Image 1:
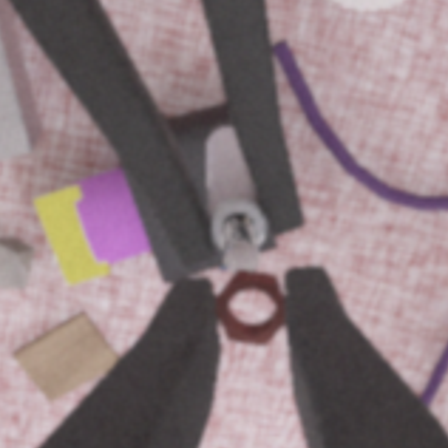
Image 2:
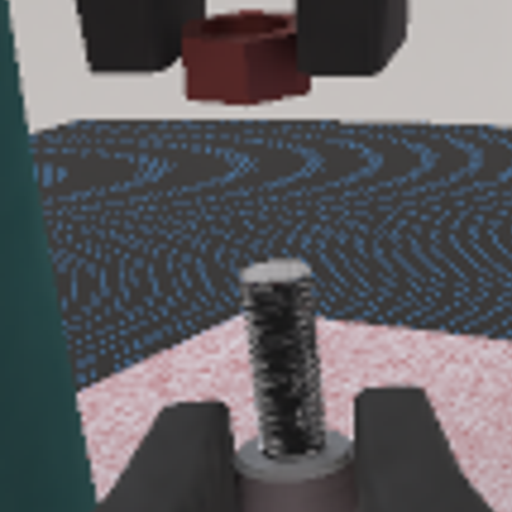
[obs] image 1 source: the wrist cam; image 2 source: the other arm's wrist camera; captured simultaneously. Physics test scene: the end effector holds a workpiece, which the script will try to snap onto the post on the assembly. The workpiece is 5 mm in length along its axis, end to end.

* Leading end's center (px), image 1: [252, 301]
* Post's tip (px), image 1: [242, 259]
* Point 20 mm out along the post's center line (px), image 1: [248, 311]
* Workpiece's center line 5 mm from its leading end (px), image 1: [251, 313]
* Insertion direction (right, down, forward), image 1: [-0.06, -0.46, 0.88]
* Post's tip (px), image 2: [275, 270]
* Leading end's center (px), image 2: [249, 87]
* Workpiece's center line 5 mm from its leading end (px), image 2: [245, 26]
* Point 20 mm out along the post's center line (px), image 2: [248, 25]
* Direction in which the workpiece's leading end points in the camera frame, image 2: [0.05, 0.83, 0.56]
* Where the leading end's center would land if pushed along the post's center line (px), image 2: [268, 267]
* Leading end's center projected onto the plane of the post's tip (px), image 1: [247, 263]

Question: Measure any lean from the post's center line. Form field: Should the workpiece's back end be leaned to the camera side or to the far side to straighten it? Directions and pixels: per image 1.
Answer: The back end should be leaned 5° to the far side.

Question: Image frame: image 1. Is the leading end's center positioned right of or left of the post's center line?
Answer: Right

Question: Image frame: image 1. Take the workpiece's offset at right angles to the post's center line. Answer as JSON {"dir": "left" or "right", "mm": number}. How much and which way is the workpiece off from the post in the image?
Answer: {"dir": "right", "mm": 1}

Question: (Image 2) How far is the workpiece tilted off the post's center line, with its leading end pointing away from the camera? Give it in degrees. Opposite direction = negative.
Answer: 6

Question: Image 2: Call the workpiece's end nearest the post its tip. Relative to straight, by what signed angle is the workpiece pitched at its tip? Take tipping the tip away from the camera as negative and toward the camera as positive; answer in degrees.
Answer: -6°
